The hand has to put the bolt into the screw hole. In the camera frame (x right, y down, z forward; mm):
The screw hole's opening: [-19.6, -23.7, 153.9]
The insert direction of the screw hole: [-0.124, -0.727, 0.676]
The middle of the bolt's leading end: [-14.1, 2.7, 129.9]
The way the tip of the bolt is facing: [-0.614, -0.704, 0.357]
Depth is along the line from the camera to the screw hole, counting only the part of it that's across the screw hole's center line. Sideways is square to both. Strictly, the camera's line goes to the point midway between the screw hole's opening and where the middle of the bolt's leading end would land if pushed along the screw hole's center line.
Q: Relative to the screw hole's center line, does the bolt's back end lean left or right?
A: right

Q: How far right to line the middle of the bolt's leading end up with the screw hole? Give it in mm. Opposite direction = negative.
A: -1

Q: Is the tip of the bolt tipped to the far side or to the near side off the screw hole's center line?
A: near side

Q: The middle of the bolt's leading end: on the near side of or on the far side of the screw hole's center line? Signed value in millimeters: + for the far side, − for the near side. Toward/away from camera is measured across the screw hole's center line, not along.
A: 0
